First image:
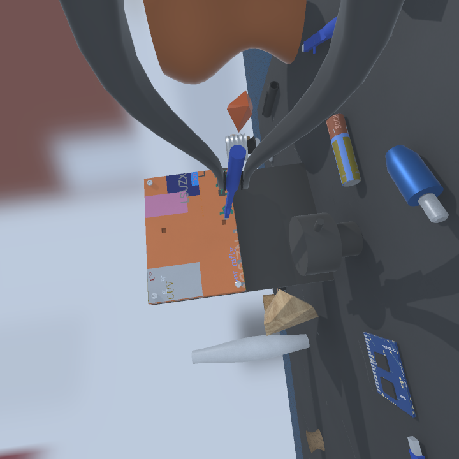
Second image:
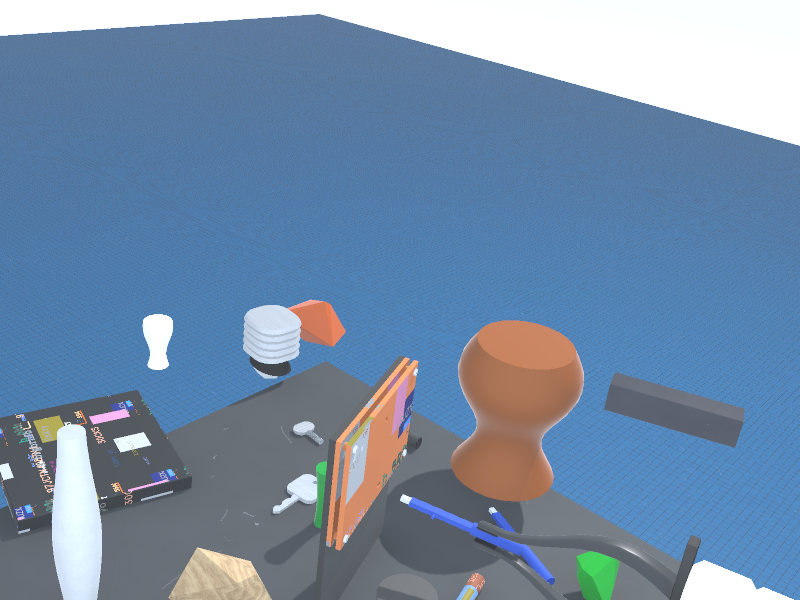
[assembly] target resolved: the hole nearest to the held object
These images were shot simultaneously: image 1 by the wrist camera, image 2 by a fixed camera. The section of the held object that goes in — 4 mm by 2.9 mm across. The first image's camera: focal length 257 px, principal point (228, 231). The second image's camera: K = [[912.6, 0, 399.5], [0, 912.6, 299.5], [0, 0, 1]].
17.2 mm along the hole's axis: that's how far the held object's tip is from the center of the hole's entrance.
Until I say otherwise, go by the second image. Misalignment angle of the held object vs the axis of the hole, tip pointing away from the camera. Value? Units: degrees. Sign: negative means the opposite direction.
-4
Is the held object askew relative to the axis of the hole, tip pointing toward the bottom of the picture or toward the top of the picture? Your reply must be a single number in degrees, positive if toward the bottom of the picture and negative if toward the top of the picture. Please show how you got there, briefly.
Tip at (401, 497)
50 mm back along its center line: (473, 528)
If it were straight, that would be at (474, 522)
The difference has a component of 6.5 px toward the bottom of the picture
At about 1.61 px/mm, that's 6.5 / 1.61 = 4.0 mm
Its rear end leans asin(4.0 / 50) = 5° that way, so its tip points toward the top of the picture
Answer: -5
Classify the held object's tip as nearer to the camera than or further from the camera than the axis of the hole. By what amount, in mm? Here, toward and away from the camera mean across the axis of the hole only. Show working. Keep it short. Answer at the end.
The second image: tip at (401, 497), hole at (378, 484)
The first image: tip at (226, 217), hole at (224, 222)
Let g be the gap along the axis, d the offset away from the second image's camera, and s the offset downward in the second image
s ≈ 3.3 mm
In the second image it looks 16.6 mm out along the axis: 0.97 g + 0.24 d = 16.6
In the first image it looks 3.6 mm out along the axis: 0.35 g + 0.73 d - 0.59 s = 3.6
Solving: g = 17.3 mm, d = -0.7 mm
Answer: Nearer, 0.7 mm
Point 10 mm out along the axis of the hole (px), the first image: (223, 217)
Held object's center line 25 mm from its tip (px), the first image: (228, 203)
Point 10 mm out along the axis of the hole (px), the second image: (392, 489)
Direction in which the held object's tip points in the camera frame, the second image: [-0.91, -0.35, 0.23]
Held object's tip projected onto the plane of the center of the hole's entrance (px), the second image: (376, 489)
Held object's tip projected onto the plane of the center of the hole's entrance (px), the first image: (227, 224)
